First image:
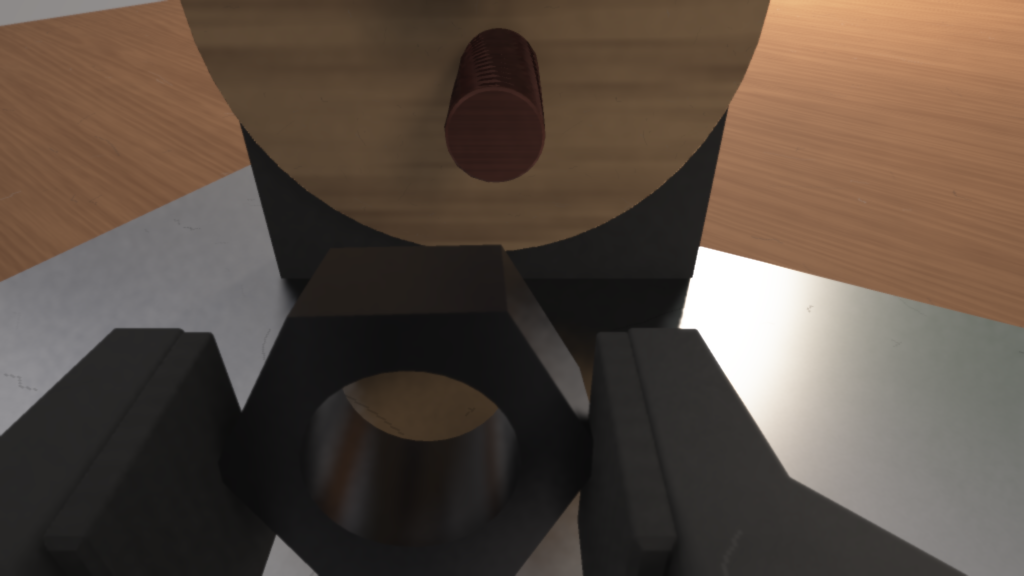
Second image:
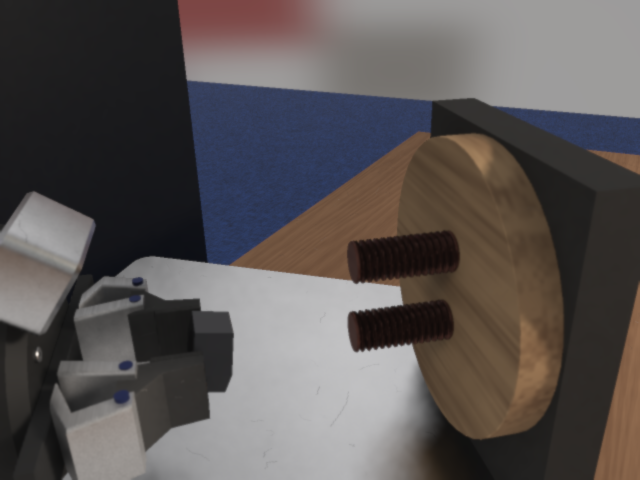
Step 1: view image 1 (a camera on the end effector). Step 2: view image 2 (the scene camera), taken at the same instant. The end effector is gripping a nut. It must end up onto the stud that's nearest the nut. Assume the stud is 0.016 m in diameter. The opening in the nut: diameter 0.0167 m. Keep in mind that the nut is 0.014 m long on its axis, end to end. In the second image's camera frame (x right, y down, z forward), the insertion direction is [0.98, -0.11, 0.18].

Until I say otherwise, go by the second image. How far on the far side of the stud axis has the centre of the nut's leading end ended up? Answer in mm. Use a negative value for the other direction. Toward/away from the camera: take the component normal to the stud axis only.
7.5

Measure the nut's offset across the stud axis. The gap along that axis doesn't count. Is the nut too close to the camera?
No.

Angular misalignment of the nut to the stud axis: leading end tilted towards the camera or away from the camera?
away

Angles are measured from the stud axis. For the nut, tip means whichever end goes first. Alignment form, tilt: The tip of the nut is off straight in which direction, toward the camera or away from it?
The tip is off straight by 9° away from the camera.

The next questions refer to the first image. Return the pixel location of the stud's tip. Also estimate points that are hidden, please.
(495, 137)

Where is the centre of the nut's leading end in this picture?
(425, 370)

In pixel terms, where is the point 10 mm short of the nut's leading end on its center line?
(415, 435)

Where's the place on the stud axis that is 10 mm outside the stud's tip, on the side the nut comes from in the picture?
(493, 165)

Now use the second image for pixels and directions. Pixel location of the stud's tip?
(352, 332)

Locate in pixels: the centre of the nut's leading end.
(227, 351)

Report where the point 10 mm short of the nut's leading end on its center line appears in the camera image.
(200, 351)

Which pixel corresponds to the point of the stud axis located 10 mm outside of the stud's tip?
(325, 335)

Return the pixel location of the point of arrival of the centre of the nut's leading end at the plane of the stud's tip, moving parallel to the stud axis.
(348, 334)

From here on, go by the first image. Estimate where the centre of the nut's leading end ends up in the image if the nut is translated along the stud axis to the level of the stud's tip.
(459, 167)

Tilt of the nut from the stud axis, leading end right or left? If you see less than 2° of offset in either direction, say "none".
none

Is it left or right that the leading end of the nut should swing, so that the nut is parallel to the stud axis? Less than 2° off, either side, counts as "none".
none
